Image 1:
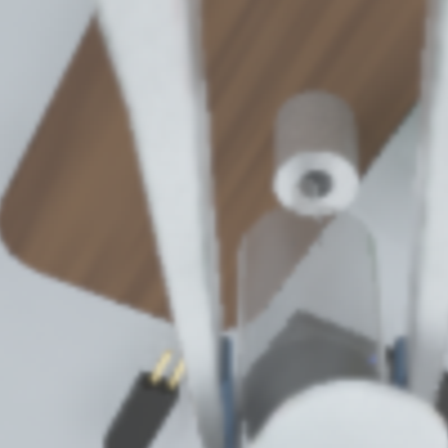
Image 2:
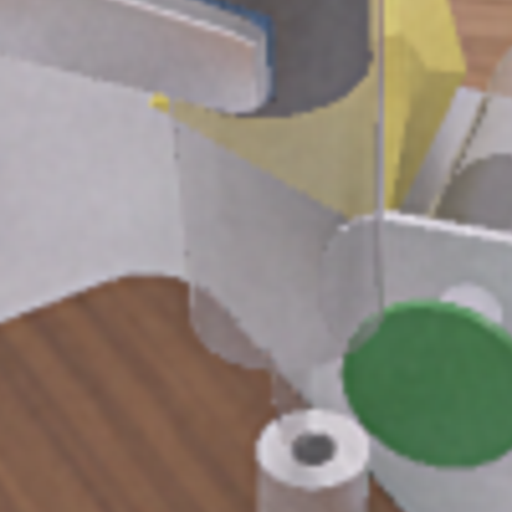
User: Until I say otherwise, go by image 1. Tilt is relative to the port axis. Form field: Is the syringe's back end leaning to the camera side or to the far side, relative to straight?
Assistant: The back end leans 3° to the camera side.
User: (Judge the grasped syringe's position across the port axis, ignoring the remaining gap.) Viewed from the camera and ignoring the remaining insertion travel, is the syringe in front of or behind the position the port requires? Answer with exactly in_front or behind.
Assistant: in_front
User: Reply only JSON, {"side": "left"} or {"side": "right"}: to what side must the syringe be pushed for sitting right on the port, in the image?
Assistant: {"side": "right"}
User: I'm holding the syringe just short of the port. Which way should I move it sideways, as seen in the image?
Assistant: Right.
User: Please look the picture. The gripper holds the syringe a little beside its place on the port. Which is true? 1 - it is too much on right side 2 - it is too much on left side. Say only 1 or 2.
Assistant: 2
